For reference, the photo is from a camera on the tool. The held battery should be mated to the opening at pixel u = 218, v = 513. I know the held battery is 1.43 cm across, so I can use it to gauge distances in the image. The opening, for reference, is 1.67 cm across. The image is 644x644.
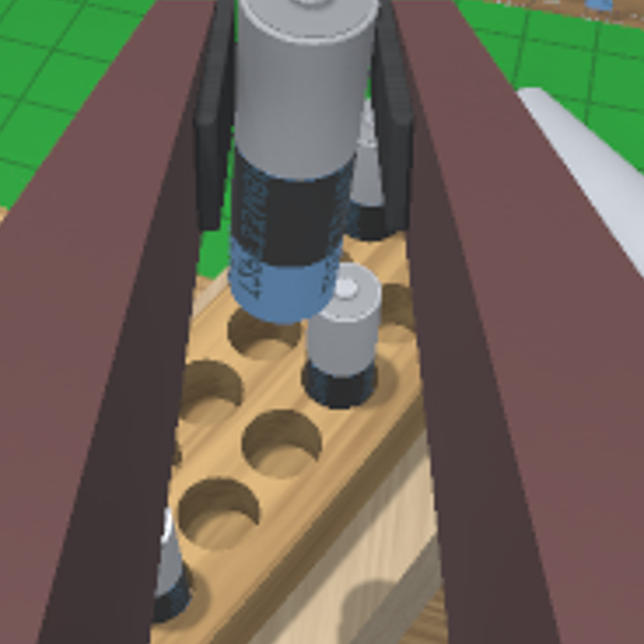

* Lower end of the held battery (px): (282, 280)
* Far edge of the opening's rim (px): (216, 477)
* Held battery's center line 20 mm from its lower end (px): (291, 184)
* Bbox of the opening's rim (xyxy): [176, 476, 260, 550]
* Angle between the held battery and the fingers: 70 degrees
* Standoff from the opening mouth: 88.9 mm
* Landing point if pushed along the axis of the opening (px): (286, 534)
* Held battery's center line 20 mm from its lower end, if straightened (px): (280, 184)
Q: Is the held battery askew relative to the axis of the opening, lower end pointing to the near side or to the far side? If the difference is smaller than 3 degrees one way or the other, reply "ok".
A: ok
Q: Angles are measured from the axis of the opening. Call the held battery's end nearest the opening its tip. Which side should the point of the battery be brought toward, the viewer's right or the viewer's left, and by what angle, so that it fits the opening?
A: The viewer's right, 4°
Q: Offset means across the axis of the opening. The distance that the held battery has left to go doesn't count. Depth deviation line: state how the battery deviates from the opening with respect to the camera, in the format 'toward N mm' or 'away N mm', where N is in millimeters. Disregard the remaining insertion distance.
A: toward 5.7 mm
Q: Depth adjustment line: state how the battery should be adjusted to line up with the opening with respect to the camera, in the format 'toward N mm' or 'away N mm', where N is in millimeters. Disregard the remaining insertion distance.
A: away 5.7 mm
